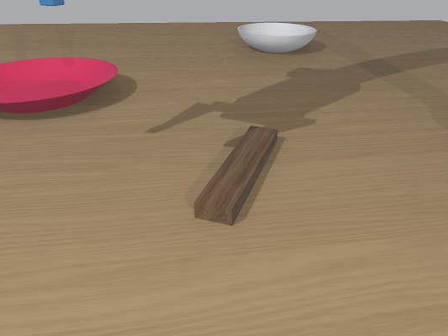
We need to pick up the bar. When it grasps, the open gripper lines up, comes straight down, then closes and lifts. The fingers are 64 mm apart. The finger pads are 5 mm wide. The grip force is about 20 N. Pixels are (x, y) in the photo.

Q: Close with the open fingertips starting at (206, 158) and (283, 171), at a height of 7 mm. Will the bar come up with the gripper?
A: Yes.
